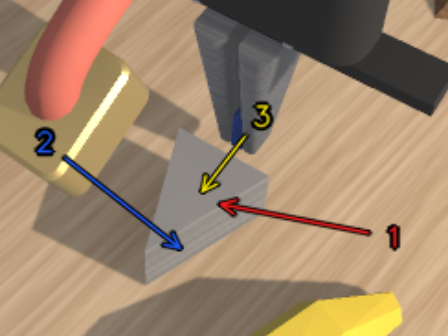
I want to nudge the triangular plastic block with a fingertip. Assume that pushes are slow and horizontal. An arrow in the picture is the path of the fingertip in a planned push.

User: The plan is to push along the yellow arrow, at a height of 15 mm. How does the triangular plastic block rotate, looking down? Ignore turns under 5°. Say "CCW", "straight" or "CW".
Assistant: straight
